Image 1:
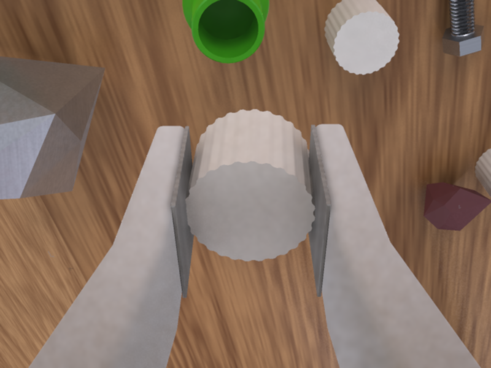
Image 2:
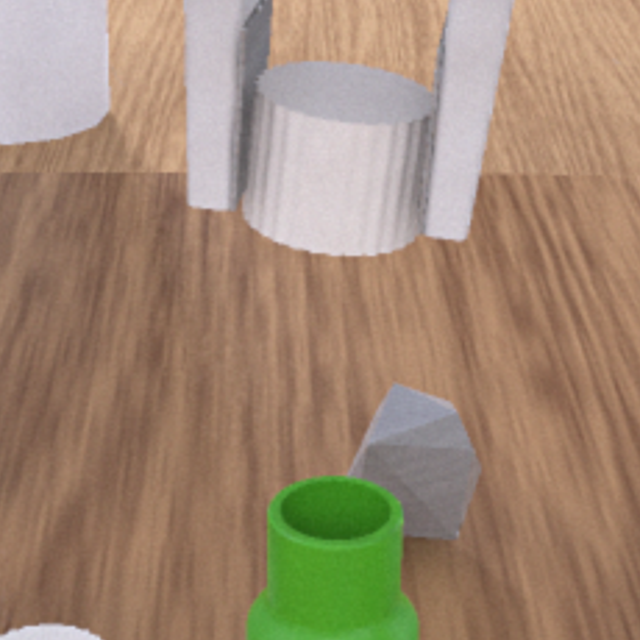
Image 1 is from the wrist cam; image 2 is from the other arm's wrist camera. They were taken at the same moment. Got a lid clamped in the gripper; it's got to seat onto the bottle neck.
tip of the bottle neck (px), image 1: [228, 29]
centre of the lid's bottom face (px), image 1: [252, 159]
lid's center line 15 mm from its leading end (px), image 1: [249, 209]
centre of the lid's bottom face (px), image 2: [330, 218]
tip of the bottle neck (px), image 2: [335, 509]
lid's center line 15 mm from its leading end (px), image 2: [345, 102]
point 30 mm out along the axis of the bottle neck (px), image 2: [340, 287]
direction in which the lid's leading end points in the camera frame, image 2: [-0.12, 0.90, 0.42]
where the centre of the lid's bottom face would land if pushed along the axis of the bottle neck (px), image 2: [325, 453]
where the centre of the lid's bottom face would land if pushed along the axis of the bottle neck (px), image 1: [242, 82]

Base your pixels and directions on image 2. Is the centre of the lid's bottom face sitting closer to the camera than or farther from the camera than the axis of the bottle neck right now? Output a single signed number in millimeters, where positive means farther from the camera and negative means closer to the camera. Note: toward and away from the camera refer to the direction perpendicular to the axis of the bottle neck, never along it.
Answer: 13

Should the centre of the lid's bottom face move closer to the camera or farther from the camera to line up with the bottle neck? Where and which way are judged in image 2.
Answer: closer

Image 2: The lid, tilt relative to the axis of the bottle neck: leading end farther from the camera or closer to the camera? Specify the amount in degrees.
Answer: farther, 1 deg

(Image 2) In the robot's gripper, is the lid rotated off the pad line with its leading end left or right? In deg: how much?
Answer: left, 2 deg

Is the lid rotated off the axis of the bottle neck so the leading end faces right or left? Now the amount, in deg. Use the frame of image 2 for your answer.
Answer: left, 6 deg

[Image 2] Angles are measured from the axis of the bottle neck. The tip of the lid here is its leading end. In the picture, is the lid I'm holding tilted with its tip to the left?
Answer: Yes

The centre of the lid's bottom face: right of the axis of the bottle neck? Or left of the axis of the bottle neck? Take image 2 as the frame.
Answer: left

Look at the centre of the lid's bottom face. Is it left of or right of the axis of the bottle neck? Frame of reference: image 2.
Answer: left

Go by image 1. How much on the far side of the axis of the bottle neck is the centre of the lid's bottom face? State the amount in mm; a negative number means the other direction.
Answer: 13

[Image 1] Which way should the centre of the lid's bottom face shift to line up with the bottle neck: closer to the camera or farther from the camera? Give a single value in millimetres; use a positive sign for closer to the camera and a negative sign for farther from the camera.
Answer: 13
